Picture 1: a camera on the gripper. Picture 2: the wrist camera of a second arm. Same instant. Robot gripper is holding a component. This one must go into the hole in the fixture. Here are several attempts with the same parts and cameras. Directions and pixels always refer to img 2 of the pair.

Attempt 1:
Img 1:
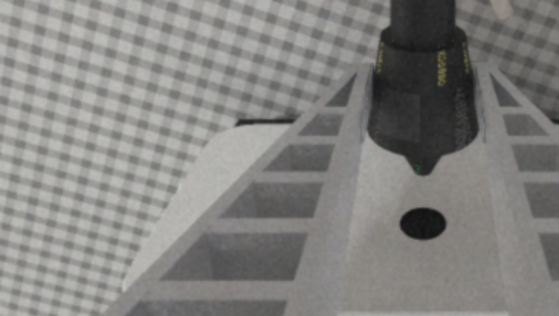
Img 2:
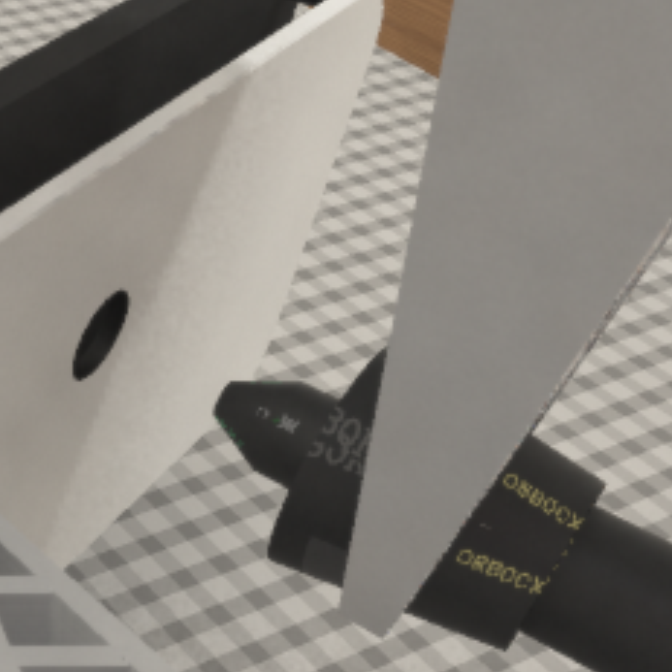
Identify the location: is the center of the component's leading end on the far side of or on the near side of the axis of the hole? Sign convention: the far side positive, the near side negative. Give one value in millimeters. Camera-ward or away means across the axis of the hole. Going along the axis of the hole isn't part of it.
0.0
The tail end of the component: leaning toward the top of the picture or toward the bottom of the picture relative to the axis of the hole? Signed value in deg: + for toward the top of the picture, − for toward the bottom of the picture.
0
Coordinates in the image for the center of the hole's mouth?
x=101, y=335
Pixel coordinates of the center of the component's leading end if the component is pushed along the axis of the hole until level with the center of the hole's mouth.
x=101, y=335

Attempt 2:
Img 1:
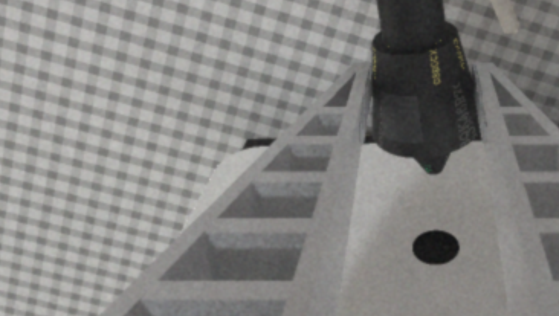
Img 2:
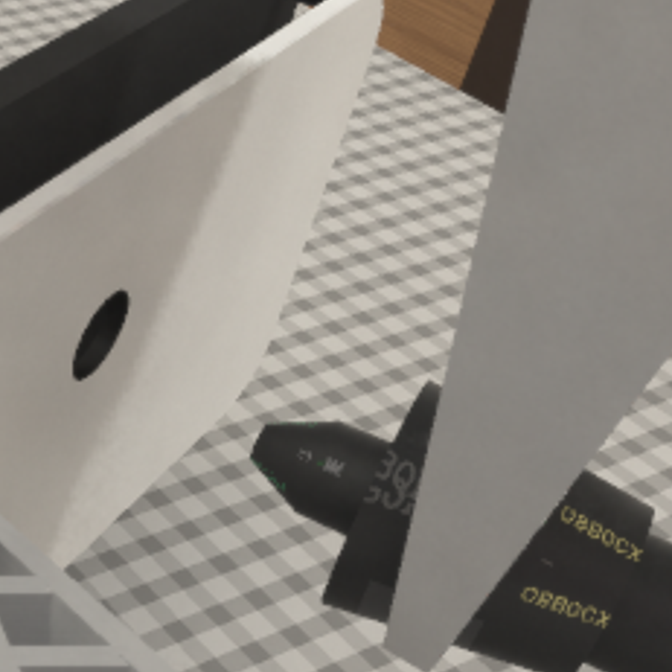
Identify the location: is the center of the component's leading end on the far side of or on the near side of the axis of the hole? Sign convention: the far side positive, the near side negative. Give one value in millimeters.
2.0
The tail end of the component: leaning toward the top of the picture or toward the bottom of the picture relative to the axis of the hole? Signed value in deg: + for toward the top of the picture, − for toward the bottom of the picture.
4
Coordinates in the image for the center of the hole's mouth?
x=101, y=335
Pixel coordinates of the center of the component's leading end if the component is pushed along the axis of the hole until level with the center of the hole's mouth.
x=95, y=355
